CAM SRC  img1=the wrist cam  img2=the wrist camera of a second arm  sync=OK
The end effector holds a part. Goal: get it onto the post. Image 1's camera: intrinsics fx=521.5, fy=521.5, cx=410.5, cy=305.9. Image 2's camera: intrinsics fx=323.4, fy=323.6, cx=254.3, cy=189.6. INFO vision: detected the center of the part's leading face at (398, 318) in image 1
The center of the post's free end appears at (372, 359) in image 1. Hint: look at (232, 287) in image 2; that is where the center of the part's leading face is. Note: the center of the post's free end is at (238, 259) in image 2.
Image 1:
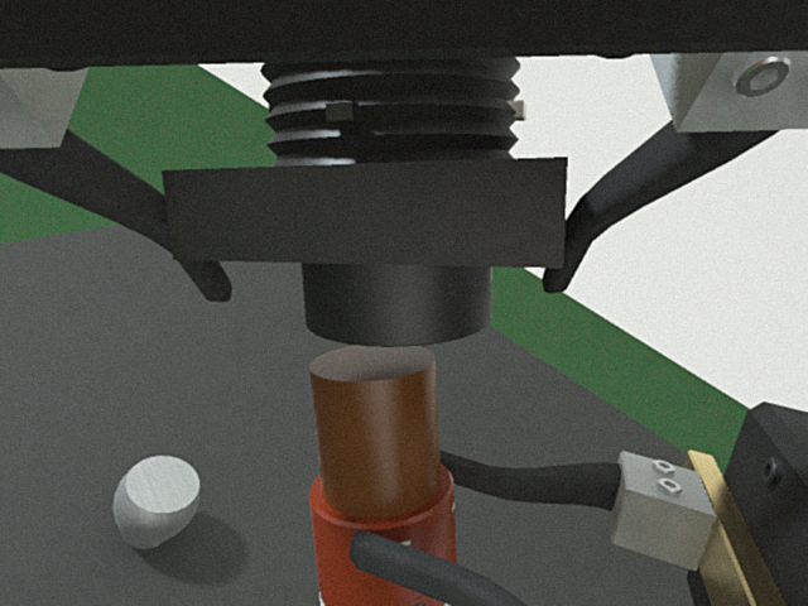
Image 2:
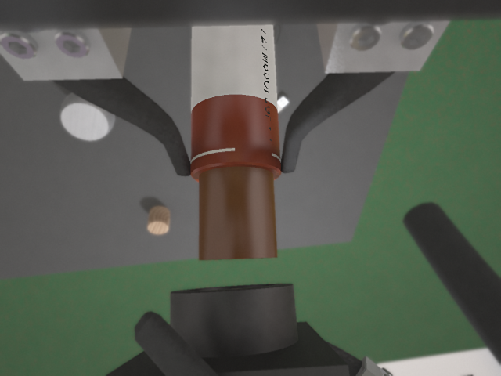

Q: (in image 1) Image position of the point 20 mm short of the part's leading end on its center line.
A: (395, 207)

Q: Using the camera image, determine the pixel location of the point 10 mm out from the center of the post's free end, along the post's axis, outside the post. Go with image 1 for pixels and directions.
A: (368, 307)

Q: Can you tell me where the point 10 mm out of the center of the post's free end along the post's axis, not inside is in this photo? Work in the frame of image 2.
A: (239, 294)

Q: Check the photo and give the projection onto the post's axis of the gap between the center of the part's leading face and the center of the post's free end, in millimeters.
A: 7.6

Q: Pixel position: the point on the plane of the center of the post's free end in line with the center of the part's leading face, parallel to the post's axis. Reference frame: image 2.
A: (232, 259)

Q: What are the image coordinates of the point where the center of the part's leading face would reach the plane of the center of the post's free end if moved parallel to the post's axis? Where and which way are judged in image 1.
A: (401, 358)

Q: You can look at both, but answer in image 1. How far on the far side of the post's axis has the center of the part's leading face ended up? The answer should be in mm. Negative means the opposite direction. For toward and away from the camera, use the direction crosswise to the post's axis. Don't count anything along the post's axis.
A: -0.4

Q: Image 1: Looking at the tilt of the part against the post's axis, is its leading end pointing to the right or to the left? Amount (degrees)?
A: 2° left

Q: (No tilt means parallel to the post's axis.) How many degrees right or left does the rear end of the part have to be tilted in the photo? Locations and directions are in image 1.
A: 2° left.

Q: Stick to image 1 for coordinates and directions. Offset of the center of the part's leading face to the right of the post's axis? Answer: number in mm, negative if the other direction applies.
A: 5.4

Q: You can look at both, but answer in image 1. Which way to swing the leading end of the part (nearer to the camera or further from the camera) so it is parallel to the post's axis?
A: nearer
